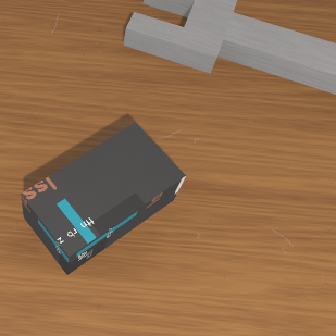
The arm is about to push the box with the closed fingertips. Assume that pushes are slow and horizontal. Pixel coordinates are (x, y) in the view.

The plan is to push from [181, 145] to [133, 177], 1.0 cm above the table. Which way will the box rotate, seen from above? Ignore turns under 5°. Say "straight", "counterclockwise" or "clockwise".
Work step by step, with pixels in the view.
In the view, it goes mostly left.
The center of mass is at [102, 197].
The push's line passes through the center of mass.
Pushing left, through the center of mass, slides it with almost no turn.
Answer: straight
